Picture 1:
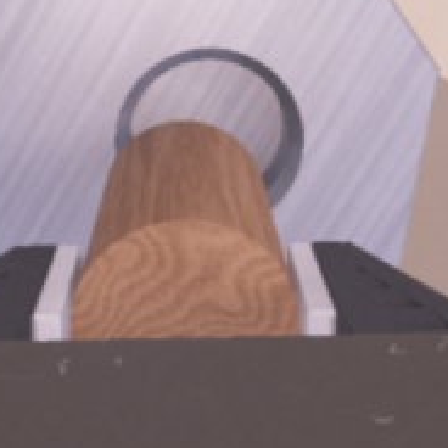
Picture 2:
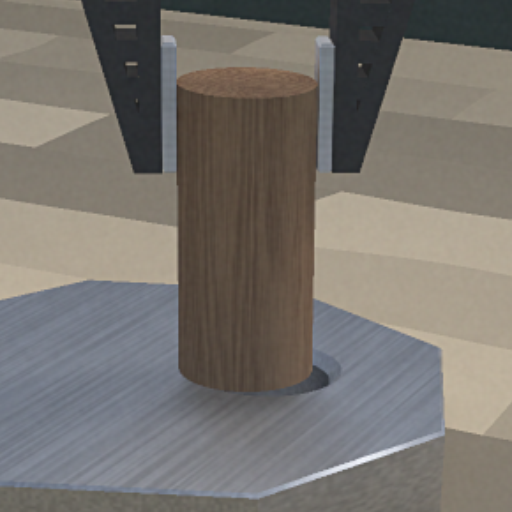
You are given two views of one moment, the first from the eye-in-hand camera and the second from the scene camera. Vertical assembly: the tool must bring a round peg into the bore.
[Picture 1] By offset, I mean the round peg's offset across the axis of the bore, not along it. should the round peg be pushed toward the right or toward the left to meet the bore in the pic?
toward the right

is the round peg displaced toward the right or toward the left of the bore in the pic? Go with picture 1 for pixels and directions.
toward the left

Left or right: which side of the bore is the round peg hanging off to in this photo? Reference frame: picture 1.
left

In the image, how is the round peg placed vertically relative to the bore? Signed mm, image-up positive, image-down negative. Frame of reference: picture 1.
-7 mm

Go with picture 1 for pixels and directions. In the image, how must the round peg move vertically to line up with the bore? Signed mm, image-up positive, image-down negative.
+7 mm
